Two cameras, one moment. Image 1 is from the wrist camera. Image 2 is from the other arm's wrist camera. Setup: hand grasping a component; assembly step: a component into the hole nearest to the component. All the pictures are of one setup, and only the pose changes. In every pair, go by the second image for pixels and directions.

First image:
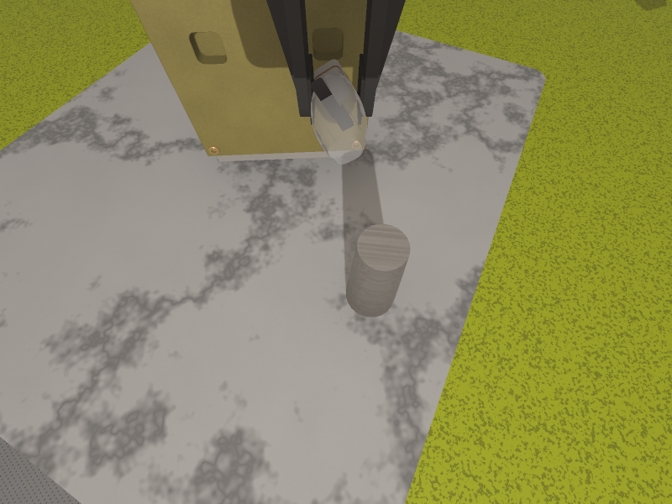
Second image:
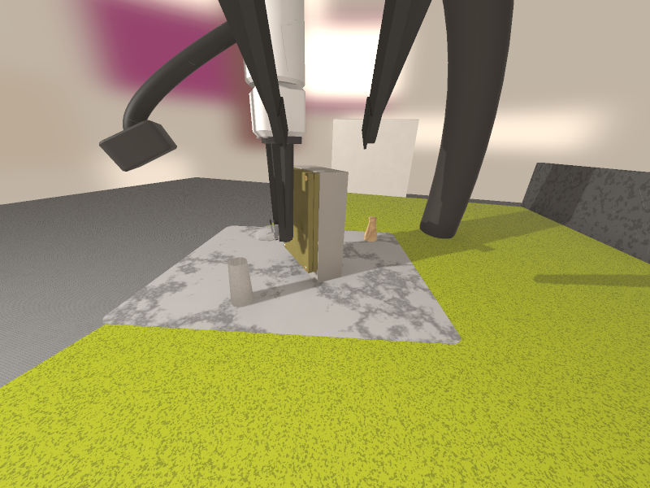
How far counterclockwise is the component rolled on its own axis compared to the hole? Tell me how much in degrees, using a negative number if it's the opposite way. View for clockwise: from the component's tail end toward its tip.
29

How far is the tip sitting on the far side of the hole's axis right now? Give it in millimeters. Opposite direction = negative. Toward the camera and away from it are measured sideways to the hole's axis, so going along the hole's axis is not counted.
1.3

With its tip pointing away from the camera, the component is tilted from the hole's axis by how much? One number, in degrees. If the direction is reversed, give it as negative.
4

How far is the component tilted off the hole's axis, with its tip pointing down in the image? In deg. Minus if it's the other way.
-1

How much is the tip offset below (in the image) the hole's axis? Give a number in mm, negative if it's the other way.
4.1
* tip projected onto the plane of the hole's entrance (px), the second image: (301, 228)
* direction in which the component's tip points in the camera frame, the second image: [0.84, -0.17, 0.51]

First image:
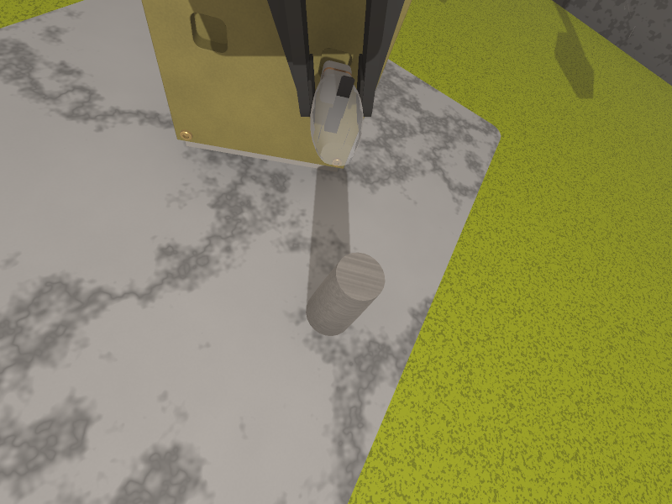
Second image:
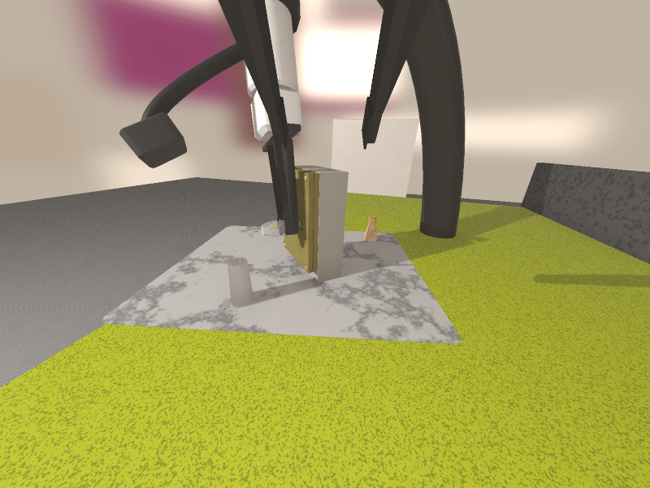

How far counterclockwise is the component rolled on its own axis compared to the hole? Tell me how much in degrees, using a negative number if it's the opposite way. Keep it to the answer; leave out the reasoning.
0

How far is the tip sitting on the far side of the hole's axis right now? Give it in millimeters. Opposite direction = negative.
-0.1

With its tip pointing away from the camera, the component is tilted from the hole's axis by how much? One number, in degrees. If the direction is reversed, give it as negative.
1

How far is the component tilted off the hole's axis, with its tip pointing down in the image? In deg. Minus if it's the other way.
0

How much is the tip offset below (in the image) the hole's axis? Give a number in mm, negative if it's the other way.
0.0
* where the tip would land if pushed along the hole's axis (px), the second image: (301, 225)
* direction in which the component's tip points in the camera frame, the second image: [0.88, -0.16, 0.46]
